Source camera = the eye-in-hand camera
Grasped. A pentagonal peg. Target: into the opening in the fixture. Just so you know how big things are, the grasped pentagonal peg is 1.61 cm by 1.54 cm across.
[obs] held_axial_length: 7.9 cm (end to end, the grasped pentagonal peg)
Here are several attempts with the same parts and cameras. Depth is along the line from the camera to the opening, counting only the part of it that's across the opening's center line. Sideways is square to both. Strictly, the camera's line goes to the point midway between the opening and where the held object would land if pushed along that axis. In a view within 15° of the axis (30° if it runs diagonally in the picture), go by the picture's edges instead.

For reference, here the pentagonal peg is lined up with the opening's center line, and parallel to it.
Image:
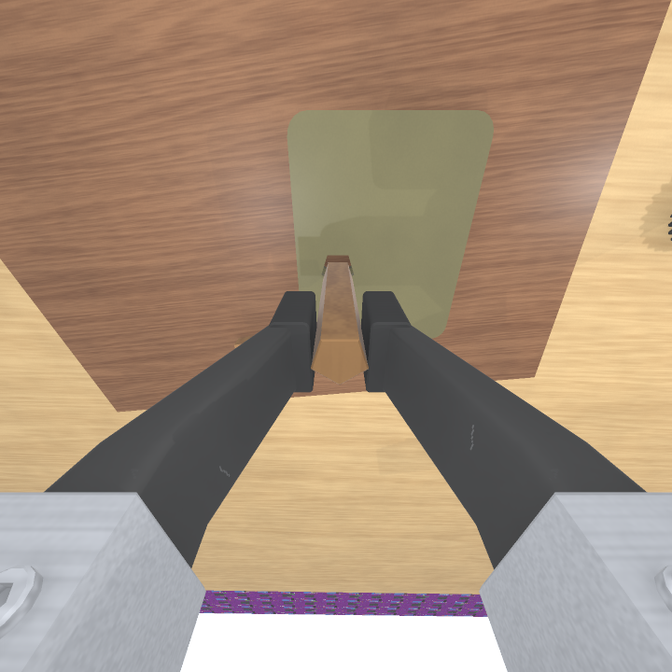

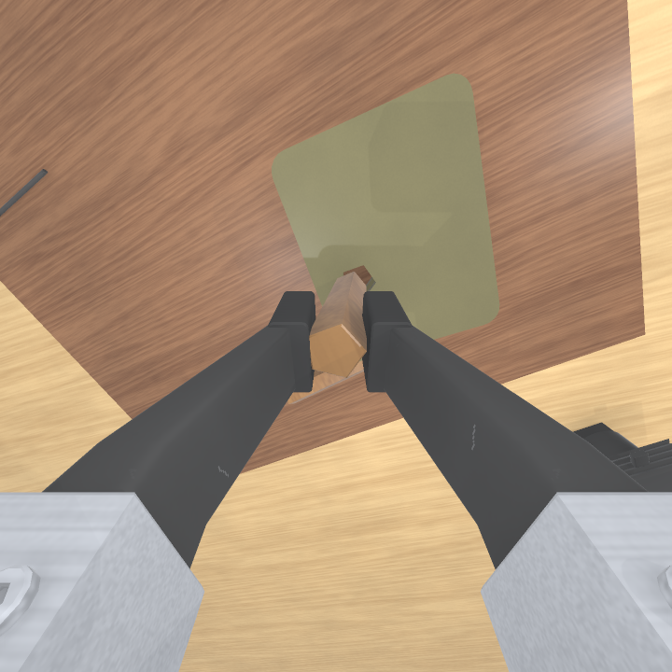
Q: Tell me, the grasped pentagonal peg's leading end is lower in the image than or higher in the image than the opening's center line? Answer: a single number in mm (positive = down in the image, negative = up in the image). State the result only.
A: 2
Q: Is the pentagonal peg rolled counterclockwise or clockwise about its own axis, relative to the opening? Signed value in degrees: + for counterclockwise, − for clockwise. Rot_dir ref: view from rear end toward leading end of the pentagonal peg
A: 3.7
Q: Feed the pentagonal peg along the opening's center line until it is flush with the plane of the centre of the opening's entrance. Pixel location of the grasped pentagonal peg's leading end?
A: (350, 286)

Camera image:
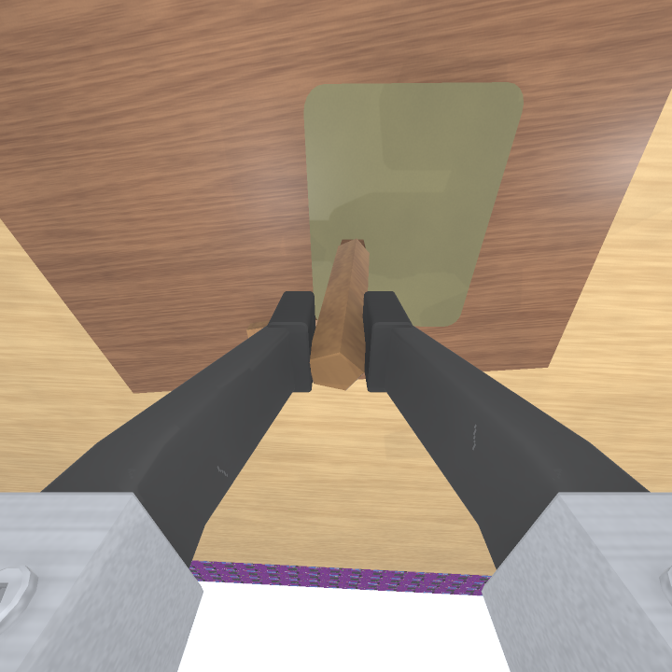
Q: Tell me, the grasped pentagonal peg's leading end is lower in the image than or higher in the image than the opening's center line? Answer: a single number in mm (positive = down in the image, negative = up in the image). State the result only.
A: -4
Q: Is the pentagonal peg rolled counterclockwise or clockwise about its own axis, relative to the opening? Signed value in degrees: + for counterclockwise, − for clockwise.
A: 24.6
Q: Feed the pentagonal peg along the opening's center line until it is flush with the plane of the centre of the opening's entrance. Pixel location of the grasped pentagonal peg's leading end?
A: (352, 247)

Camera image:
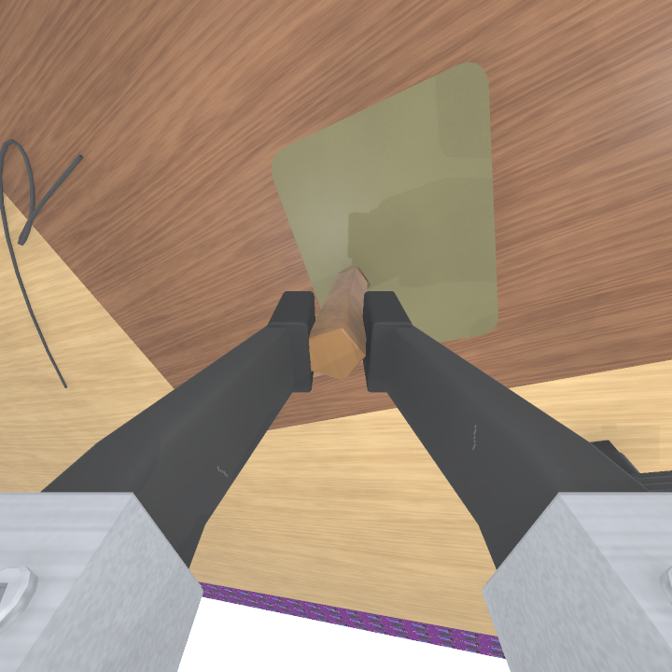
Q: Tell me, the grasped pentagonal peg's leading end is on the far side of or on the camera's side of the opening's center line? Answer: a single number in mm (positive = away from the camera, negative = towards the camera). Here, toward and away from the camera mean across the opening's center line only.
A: -1
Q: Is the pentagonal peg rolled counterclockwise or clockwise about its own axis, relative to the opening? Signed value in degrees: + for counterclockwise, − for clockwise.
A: 3.4
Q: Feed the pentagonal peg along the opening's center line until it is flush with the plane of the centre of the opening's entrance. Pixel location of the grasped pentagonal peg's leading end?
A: (352, 280)

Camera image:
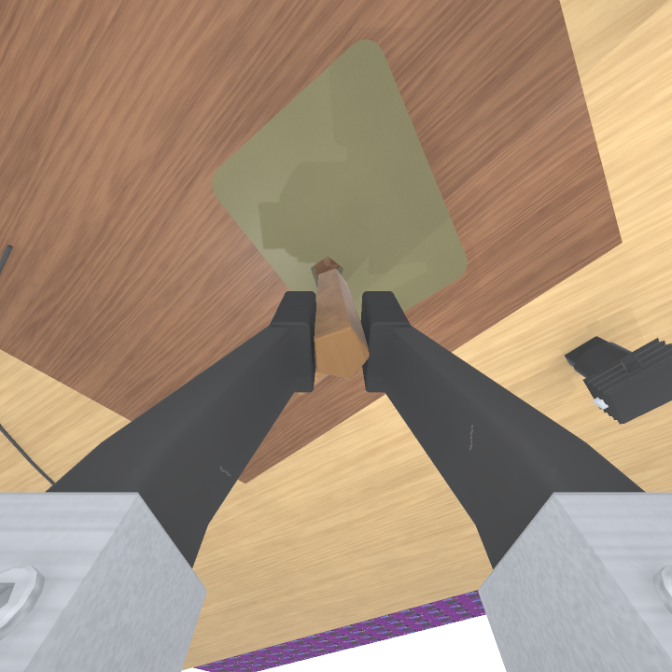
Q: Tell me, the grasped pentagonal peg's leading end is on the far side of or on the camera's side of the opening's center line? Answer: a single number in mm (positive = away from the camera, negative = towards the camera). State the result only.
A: 3
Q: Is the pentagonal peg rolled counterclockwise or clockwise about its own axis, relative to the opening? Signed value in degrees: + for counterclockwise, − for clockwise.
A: -15.2
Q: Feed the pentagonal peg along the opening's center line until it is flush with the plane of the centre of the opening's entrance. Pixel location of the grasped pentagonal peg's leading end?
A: (330, 279)
